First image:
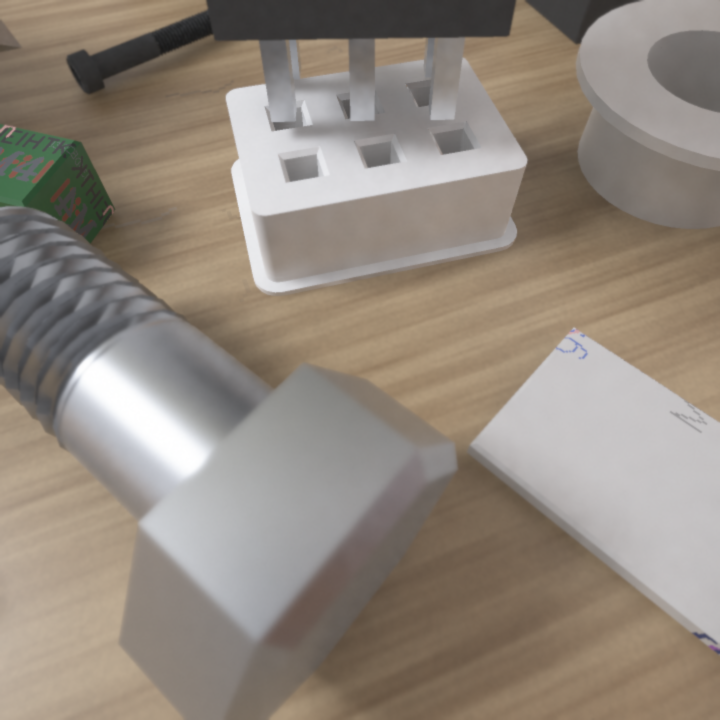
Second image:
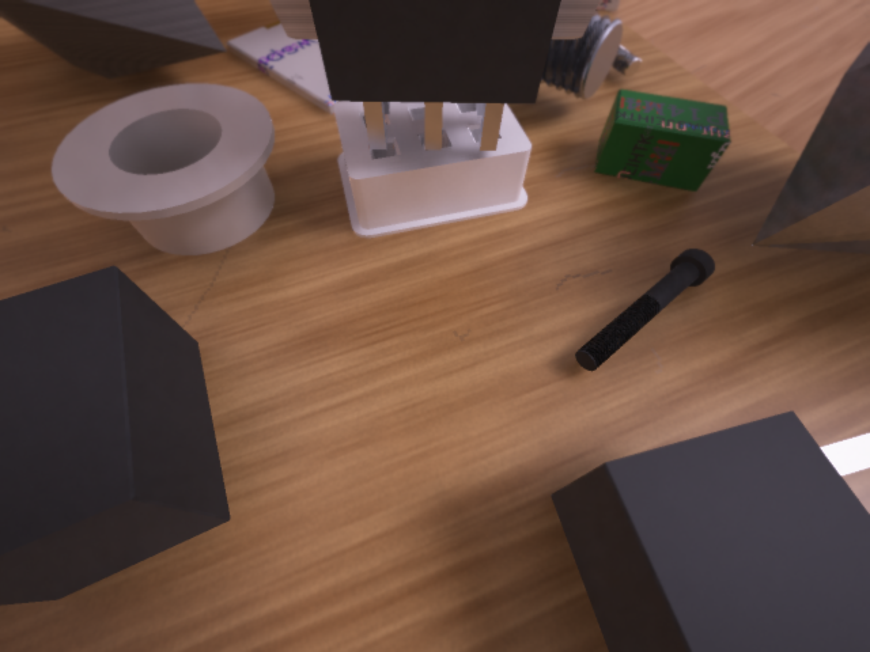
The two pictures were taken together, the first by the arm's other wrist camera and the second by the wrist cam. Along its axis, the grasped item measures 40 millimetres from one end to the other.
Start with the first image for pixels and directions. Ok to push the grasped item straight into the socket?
No. Tilt the grasped item's top 4° toward the camera, pivoting on its lower end. Roll it 15° counterclockwise, as seen from its top. Shift the grasped item 1.2 mm right and 4.8 mm toward the camera. Then guide it straight in.
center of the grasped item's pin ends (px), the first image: [362, 92]
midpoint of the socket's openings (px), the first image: [369, 126]
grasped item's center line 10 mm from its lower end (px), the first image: [361, 25]
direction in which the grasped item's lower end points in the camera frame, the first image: [0.01, 0.57, 0.82]
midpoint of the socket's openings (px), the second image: [428, 124]
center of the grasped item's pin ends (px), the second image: [433, 126]
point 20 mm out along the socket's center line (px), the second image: [427, 28]
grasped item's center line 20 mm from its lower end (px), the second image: [434, 28]
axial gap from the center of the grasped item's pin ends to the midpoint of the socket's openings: 2.6 mm
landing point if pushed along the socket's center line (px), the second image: [433, 137]
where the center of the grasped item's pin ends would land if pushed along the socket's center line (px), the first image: [362, 107]
